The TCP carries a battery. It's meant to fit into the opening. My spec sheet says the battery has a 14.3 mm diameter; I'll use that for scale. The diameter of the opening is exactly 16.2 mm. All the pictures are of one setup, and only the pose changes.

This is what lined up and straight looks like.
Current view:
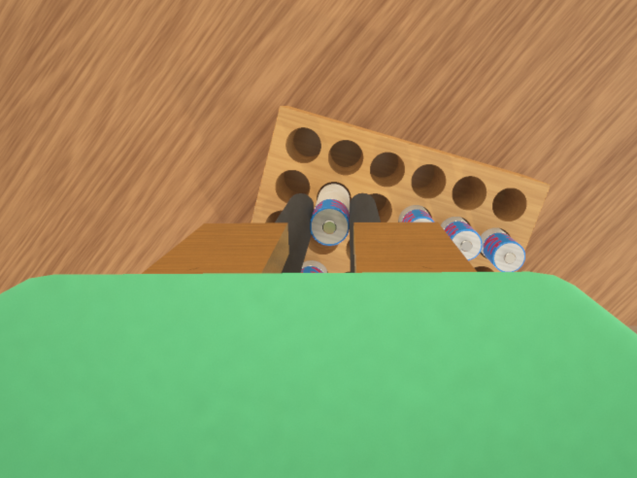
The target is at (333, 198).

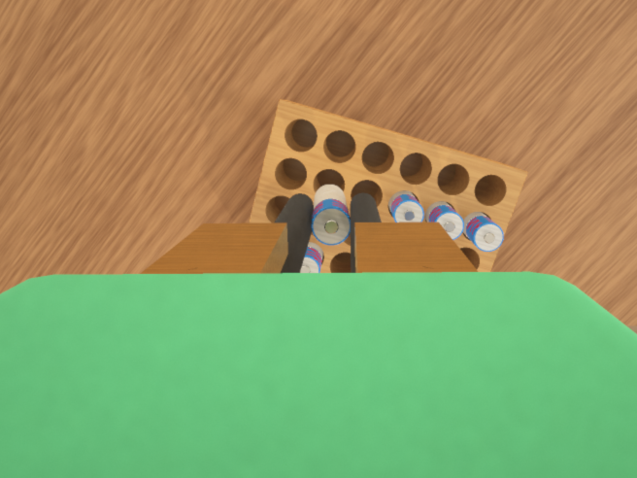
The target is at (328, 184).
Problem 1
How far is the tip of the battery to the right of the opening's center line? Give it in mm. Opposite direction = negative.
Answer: 1.2
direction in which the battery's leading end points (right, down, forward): [-0.05, -0.22, 0.97]

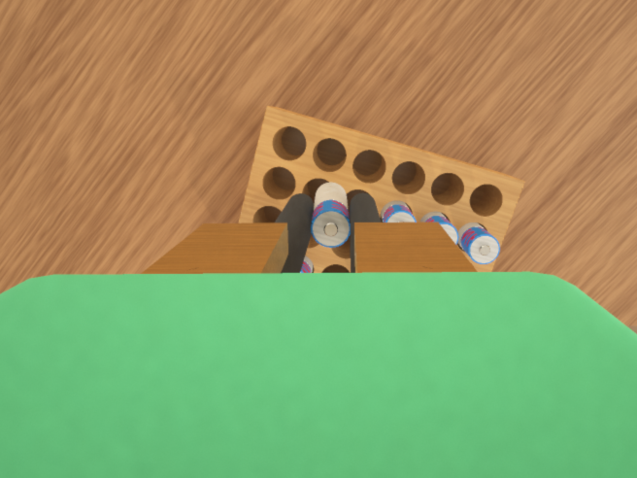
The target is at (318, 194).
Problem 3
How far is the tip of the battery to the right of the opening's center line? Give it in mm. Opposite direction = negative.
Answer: 6.4
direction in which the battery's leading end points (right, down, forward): [-0.04, -0.26, 0.97]

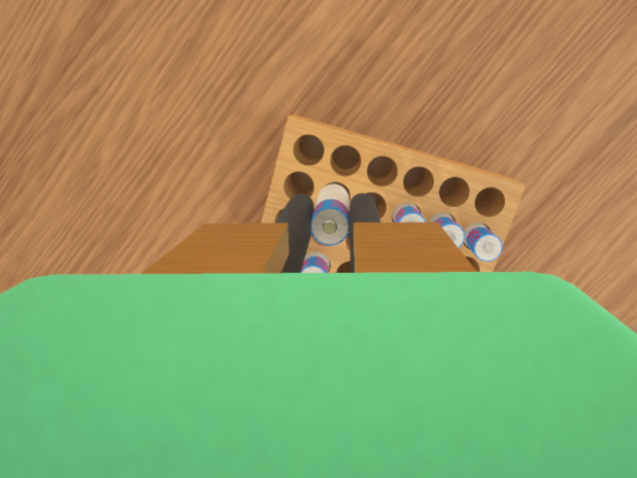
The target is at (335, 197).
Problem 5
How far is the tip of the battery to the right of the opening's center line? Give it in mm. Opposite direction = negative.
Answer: -0.1
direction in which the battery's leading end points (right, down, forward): [-0.01, -0.23, 0.97]

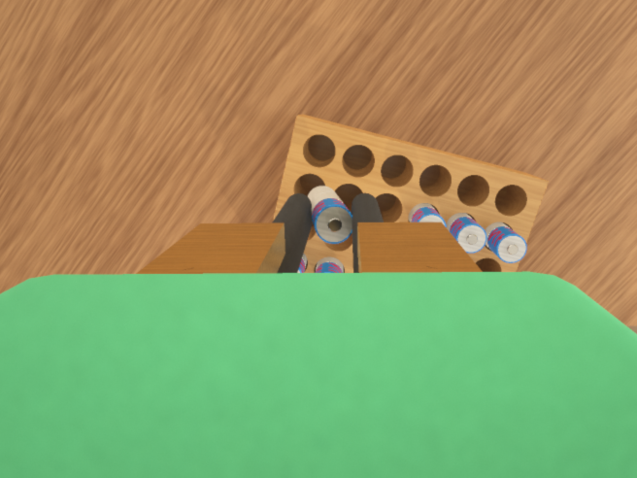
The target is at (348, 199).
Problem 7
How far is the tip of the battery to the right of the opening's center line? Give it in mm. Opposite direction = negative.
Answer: -12.0
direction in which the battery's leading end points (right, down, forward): [-0.14, -0.19, 0.97]

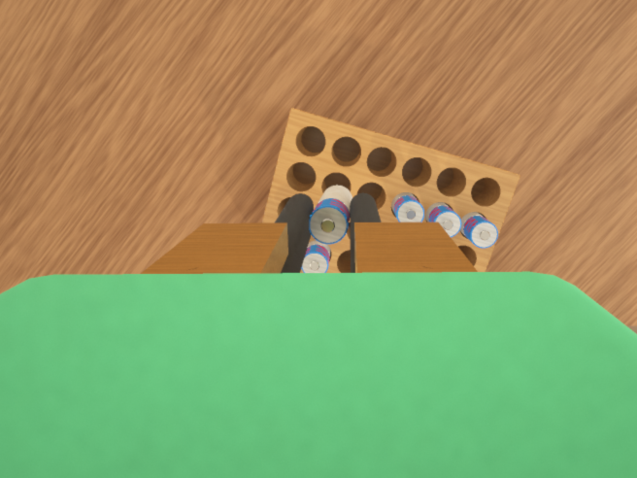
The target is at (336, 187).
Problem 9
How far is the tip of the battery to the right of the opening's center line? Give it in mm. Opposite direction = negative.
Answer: 1.5
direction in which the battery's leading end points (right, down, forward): [0.04, -0.20, 0.98]

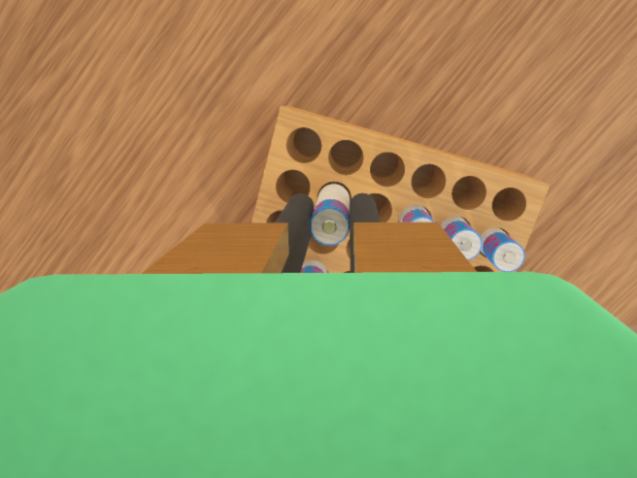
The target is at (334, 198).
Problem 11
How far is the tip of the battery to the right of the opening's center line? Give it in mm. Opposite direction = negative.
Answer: -0.1
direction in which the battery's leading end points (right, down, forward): [0.00, -0.23, 0.97]

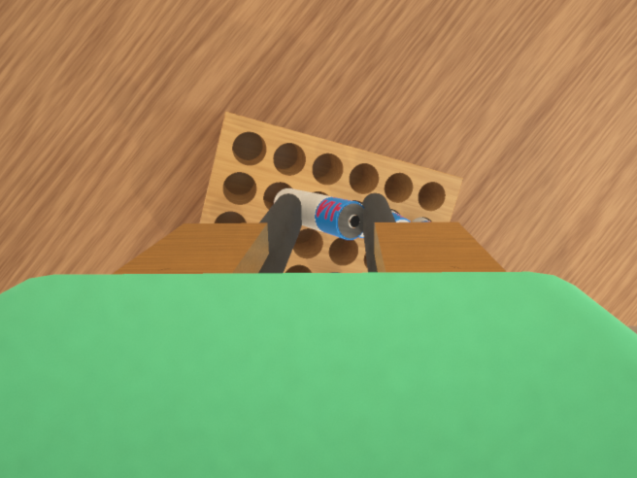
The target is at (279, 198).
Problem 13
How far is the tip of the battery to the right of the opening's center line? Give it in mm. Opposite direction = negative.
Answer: 1.4
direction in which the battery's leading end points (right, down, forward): [-0.58, -0.14, 0.80]
